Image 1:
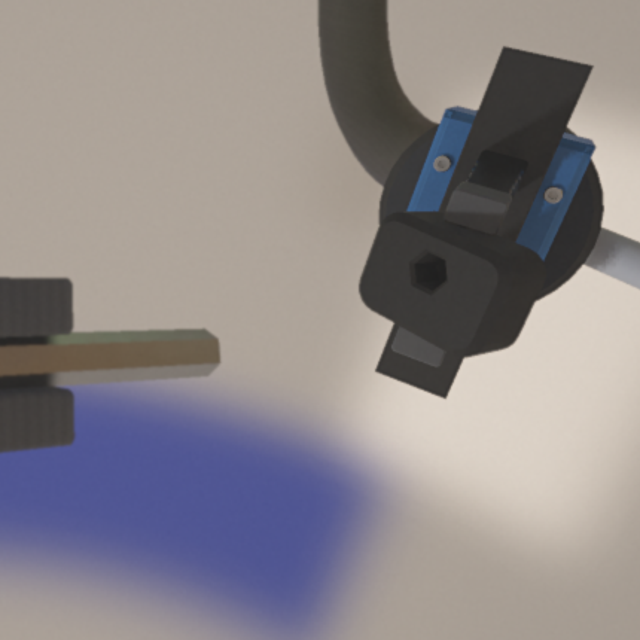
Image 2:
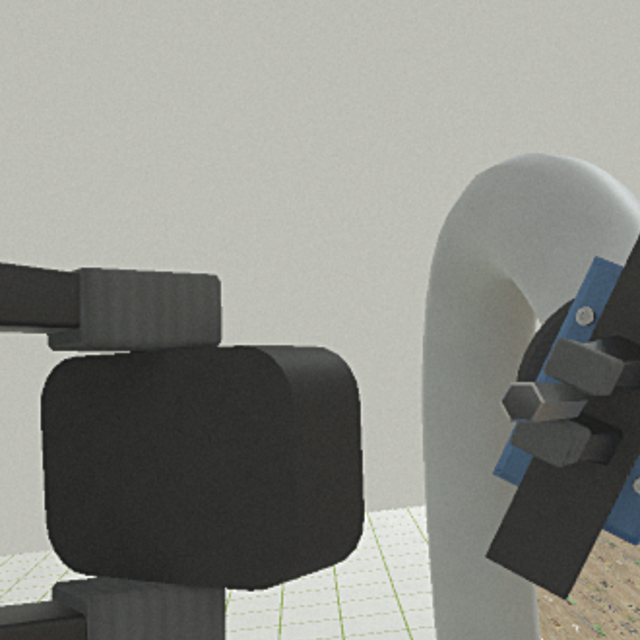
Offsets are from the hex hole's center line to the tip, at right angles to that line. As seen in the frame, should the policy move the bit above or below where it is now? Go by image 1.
Above
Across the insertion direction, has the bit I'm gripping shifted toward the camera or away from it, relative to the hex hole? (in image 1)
It has shifted toward the camera.
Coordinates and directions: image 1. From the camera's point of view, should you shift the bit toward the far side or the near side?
The far side
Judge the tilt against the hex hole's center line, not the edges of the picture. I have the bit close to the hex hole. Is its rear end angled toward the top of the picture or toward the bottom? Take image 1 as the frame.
Top
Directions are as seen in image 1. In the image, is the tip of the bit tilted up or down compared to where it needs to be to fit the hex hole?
down
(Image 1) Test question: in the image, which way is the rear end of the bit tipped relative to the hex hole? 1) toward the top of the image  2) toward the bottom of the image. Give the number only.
1
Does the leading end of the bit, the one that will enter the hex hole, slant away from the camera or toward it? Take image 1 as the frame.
toward
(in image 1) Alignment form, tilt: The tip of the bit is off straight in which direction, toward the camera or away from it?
The tip is off straight by 5° toward the camera.
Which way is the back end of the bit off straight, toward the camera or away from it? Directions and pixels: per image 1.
Away from the camera, by 5°.
